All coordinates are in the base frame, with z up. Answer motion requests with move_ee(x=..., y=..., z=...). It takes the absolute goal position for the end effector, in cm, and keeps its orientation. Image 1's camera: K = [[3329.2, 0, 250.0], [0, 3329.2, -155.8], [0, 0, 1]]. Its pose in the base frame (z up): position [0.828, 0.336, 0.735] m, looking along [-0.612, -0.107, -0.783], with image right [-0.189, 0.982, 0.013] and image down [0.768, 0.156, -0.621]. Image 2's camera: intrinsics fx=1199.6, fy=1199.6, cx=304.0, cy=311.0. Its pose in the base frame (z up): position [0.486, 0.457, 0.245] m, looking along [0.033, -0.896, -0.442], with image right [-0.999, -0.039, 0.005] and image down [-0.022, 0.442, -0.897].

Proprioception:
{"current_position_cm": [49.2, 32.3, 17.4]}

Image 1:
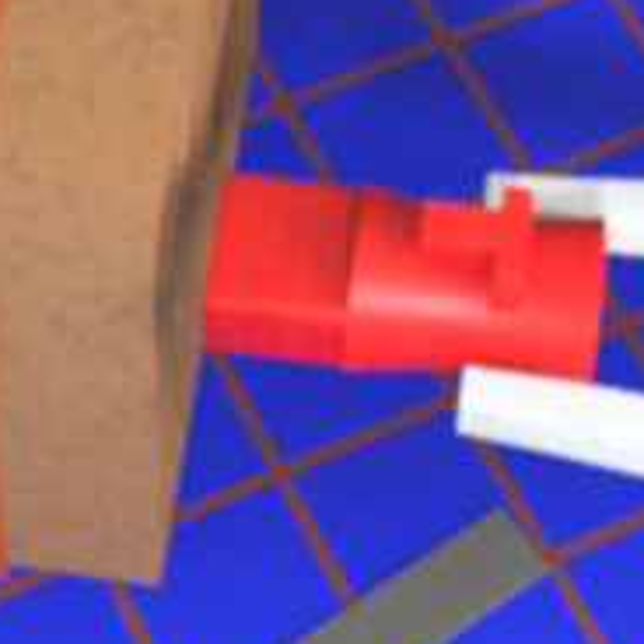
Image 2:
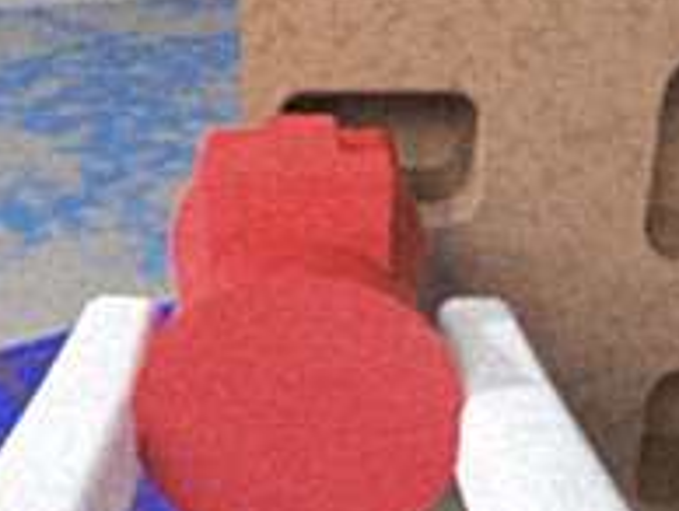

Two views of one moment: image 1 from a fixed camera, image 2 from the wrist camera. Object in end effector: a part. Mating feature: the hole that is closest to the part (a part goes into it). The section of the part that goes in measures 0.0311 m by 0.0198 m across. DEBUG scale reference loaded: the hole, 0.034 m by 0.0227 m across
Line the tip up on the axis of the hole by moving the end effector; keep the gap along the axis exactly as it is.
move_ee(x=47.8, y=32.2, z=17.5)
